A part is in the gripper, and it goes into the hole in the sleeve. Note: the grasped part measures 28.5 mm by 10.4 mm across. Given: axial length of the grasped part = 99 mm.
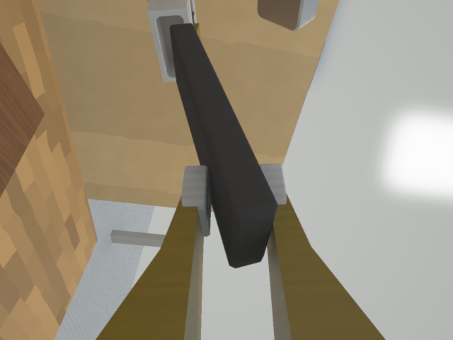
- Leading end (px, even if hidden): [183, 54]
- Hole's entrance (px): [174, 48]
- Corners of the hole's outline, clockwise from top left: [154, 17], [182, 15], [191, 75], [167, 77]
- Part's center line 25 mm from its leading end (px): [194, 83]
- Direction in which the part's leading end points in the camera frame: [-0.27, -0.73, 0.63]
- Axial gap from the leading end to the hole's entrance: 11.8 mm
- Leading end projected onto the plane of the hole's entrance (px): [183, 42]
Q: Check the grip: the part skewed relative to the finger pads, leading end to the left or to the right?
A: Left
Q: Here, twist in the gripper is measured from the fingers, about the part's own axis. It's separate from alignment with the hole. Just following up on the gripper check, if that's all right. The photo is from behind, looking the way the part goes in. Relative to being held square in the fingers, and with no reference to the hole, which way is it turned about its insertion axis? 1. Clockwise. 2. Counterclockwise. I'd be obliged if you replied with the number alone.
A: 1
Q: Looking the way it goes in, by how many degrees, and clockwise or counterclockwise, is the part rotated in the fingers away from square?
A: It's rotated 3.3° clockwise away from square.
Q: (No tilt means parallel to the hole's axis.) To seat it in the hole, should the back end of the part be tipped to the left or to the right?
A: left
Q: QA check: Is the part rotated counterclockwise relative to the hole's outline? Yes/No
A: No
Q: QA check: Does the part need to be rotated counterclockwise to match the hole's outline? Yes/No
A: Yes
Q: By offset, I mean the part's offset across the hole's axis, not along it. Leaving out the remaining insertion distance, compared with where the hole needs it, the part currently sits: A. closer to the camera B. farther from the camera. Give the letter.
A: A
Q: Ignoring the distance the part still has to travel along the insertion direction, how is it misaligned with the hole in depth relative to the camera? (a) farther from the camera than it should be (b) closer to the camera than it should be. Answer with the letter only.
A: b
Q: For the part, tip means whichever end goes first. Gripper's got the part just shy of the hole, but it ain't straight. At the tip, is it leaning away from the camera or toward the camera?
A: Away
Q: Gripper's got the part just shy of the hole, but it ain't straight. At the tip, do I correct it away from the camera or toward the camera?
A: Toward
